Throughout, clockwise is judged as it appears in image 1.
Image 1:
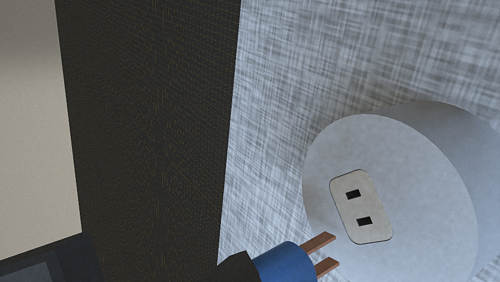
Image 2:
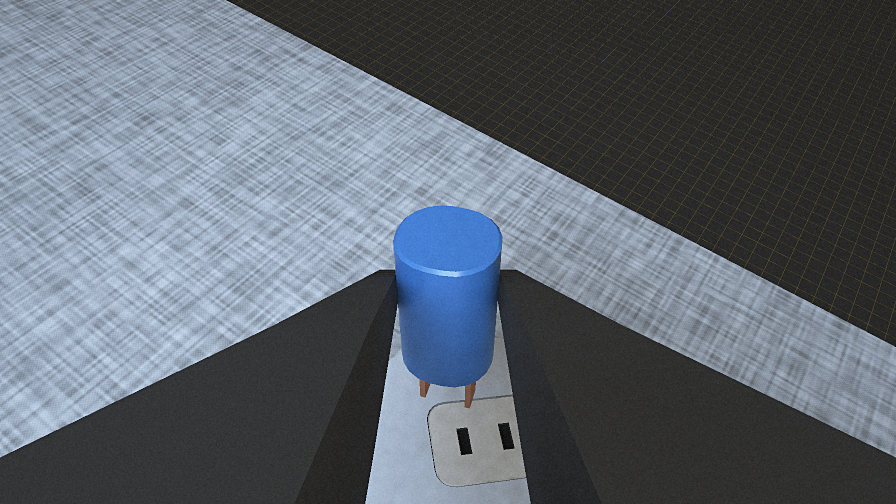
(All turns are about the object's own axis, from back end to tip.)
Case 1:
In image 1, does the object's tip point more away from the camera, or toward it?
Away

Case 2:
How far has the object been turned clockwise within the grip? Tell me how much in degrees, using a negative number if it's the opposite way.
16

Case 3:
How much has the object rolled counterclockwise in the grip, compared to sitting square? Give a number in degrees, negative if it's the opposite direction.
-16
